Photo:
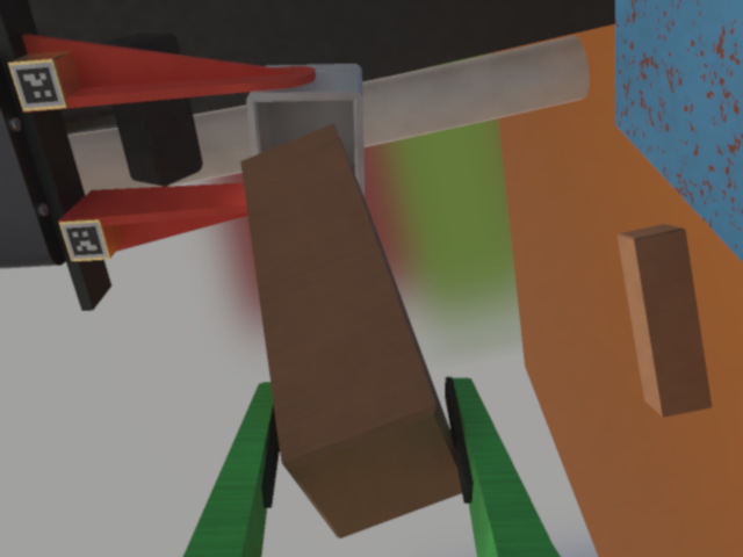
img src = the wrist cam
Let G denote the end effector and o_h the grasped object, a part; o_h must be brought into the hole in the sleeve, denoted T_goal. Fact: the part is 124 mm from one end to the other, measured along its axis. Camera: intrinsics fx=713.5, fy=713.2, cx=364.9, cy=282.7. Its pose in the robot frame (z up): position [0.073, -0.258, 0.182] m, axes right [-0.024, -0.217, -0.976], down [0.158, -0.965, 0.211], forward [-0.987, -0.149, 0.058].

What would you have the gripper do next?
Swing the part's tail end 13° to the left and 9° toward the viewer, pivoting on its tip. Roll it 19° clockwise, as seen from its tail end. Move the part 1 mm to the left and 5 mm toward the viewer. Then push it straight in.
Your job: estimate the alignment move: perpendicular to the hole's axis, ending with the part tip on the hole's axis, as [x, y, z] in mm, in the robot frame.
[1.6, 4.5, -0.9]
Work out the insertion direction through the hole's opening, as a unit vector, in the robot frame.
[-0.94, 0.33, -0.04]
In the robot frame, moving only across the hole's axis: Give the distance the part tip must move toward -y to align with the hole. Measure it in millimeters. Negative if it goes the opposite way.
-4
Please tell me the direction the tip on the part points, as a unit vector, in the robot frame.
[-0.84, 0.54, 0.11]
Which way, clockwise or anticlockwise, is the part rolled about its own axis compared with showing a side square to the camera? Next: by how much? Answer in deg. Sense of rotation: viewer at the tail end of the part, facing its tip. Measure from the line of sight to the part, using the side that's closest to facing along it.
Anticlockwise, 9°
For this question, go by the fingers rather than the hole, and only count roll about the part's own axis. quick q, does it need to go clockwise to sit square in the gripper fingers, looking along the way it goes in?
yes
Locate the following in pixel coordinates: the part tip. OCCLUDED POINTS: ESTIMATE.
(305, 180)
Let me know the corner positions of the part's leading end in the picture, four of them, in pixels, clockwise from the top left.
(245, 161), (331, 125), (360, 197), (281, 229)
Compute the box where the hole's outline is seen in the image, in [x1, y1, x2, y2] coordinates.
[256, 100, 355, 194]
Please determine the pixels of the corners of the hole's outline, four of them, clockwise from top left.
(256, 102), (353, 100), (355, 192), (264, 194)
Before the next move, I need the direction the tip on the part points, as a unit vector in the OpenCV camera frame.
[-0.20, -0.63, 0.75]
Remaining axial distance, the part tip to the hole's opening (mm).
19 mm
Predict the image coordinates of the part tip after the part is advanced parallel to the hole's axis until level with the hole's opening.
(308, 161)
